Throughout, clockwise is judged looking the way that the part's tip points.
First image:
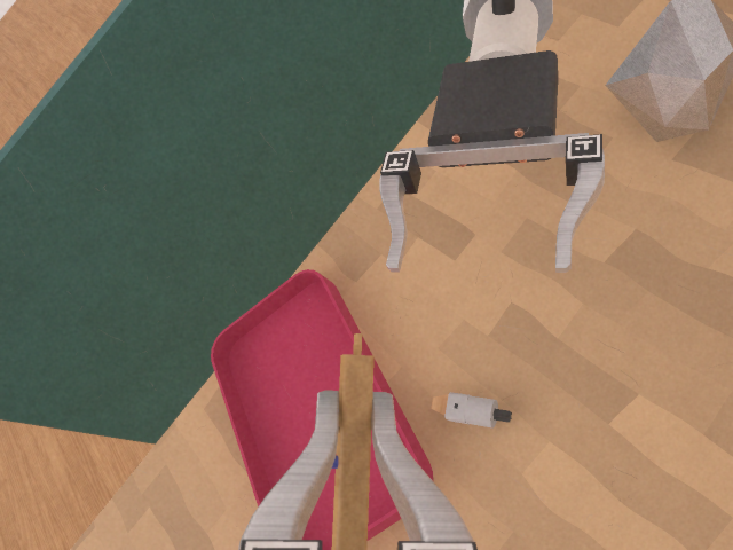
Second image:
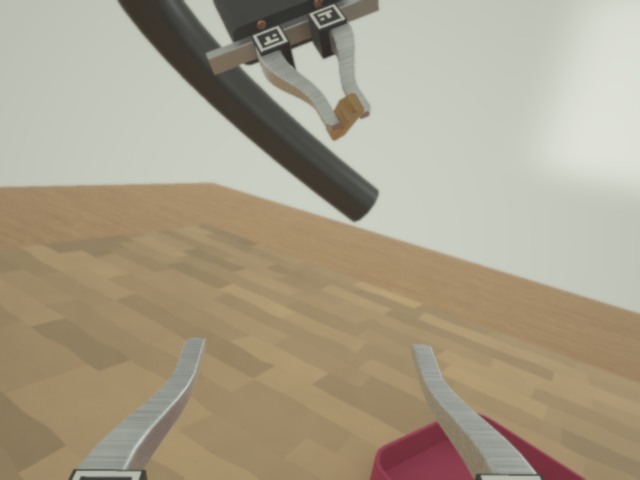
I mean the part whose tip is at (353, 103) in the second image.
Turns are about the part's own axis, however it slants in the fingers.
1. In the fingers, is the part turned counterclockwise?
no

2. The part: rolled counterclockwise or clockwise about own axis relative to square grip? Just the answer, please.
clockwise
